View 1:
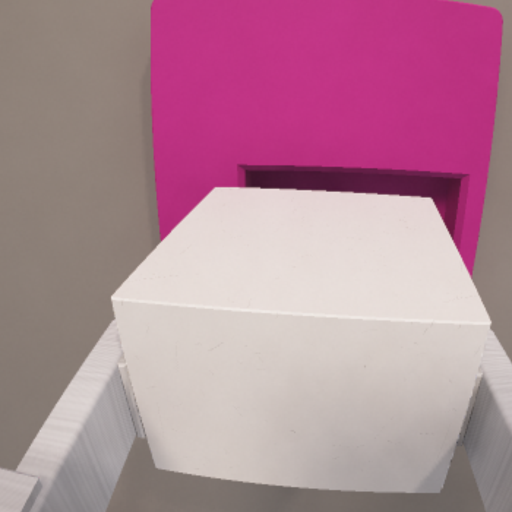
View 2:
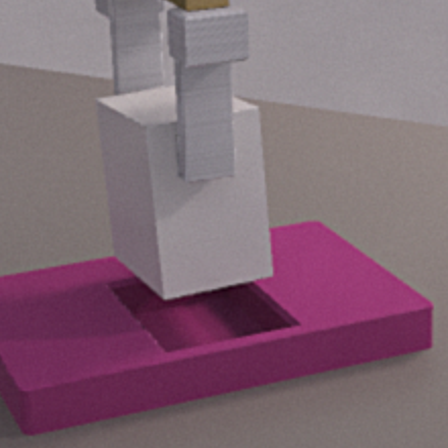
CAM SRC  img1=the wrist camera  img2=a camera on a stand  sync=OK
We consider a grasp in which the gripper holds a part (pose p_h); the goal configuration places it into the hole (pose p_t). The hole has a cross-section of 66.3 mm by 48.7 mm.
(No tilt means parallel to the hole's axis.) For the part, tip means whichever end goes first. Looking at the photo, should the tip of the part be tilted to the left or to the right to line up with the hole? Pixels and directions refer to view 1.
To the left.
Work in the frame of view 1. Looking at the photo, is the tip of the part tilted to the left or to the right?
To the right.
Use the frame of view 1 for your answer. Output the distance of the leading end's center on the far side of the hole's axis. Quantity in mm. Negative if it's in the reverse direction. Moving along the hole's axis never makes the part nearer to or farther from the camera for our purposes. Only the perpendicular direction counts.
-2.3
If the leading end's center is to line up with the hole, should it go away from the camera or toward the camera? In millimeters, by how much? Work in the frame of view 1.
away, 2.3 mm
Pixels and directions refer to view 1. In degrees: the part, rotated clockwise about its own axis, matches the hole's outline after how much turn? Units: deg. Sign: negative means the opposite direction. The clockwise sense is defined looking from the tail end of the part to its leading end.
0
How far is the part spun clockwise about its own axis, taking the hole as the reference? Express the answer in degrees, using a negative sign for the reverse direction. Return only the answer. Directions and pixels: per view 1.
0
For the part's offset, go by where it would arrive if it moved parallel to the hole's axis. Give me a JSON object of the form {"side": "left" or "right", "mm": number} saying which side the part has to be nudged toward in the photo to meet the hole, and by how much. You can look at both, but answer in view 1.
{"side": "right", "mm": 9.8}
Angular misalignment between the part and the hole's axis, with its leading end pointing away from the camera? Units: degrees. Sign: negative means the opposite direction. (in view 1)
-1
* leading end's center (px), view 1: x=319, y=260
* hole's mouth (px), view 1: x=351, y=250
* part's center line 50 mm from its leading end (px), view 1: x=301, y=369
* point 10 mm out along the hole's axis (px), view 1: x=353, y=263
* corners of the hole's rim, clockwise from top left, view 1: x=243, y=171, x=463, y=180, x=442, y=318, x=248, y=314
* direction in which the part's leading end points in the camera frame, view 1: [0.06, -0.43, 0.90]
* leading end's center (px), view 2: x=190, y=266
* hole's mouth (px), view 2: x=199, y=303
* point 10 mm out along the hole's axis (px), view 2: x=198, y=278
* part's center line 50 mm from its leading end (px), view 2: x=177, y=137
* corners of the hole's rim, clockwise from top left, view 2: x=110, y=283, x=226, y=262, x=295, y=323, x=167, y=349
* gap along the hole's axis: 11.1 mm
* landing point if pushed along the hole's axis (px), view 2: x=192, y=293
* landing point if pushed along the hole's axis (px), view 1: x=319, y=246
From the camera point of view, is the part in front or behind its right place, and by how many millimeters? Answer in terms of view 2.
Behind, 9.8 mm
